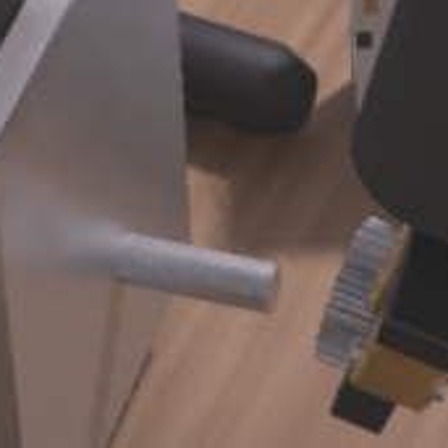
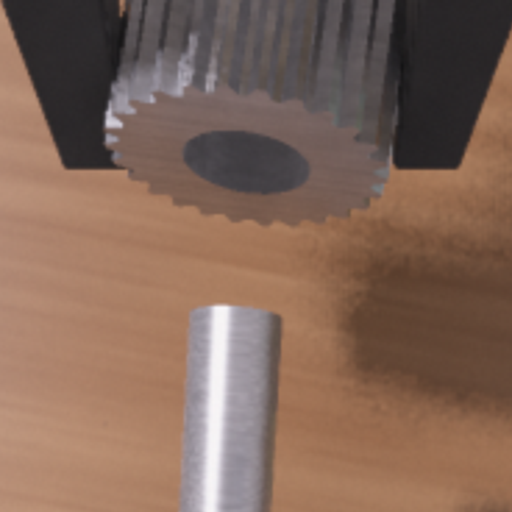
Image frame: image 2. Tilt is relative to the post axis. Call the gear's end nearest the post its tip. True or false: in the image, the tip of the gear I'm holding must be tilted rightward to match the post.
True

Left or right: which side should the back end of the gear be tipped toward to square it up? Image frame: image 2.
Left

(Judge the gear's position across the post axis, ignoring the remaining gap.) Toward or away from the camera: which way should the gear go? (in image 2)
Away from the camera

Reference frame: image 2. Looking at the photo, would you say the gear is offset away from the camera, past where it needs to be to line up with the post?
No

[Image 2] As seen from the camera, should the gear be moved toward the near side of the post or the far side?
far

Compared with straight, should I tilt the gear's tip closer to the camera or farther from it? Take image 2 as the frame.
Farther from the camera.

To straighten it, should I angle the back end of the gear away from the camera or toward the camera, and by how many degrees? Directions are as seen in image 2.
Toward the camera, 8.9 degrees
